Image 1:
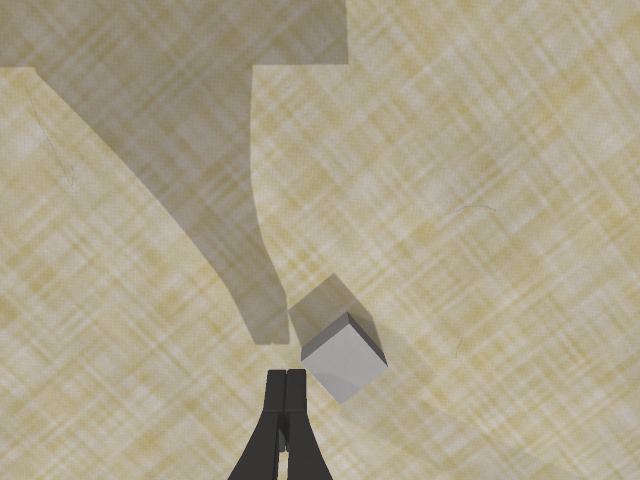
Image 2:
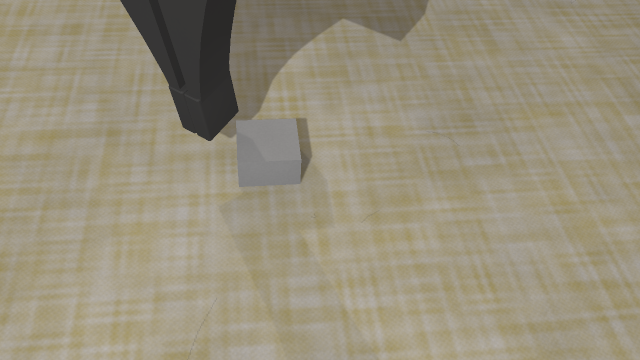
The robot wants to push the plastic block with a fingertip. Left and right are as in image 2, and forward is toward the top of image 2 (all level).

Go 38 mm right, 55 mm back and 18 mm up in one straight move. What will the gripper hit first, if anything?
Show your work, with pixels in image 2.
Path of the gripper's tip: [211, 119] to [311, 200]
Height above the table: 17 mm to 35 mm
Nothing is in the way.
Answer: Nothing
